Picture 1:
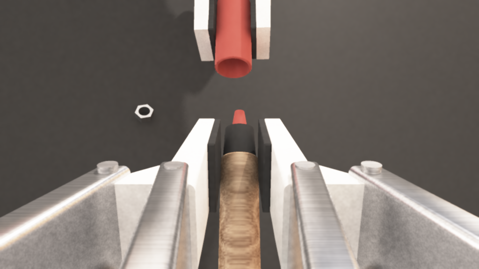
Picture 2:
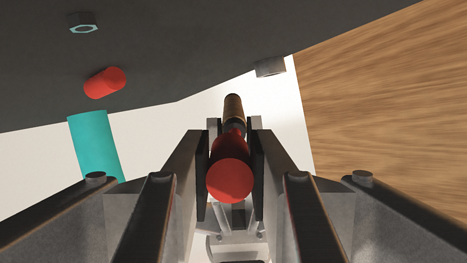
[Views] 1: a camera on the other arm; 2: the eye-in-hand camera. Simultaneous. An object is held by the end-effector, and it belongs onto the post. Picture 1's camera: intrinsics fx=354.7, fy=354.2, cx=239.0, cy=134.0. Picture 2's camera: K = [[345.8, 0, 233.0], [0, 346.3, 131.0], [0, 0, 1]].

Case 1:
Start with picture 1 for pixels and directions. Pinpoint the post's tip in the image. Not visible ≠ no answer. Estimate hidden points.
(239, 111)

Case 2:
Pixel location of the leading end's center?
(233, 68)

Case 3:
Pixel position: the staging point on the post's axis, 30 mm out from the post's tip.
(239, 54)

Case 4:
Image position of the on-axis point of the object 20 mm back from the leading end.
(233, 33)

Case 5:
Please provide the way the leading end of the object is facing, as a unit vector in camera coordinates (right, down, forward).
[0.00, 0.91, -0.42]

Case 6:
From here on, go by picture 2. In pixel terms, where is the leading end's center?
(229, 150)

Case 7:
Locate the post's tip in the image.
(235, 137)

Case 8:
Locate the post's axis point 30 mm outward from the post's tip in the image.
(236, 154)

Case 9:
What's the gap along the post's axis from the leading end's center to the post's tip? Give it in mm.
22.6 mm

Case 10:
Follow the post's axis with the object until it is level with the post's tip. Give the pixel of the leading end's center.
(229, 137)

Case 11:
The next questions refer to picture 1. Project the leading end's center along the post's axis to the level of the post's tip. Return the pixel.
(232, 112)
